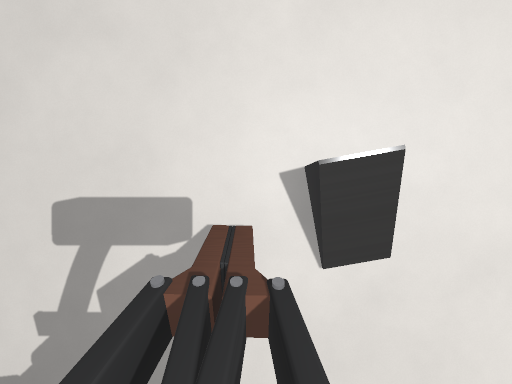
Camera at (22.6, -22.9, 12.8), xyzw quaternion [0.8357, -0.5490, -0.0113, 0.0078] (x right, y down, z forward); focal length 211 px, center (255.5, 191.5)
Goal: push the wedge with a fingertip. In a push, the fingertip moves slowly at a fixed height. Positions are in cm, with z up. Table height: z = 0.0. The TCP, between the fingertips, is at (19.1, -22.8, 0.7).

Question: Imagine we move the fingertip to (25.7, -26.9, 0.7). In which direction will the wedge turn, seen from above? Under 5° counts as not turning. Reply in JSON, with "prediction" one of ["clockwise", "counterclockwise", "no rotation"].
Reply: {"prediction": "clockwise"}

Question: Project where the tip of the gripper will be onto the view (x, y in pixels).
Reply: (345, 163)

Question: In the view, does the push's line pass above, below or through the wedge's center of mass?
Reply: Above it

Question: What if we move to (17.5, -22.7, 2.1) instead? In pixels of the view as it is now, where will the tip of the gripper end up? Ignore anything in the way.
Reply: (215, 276)
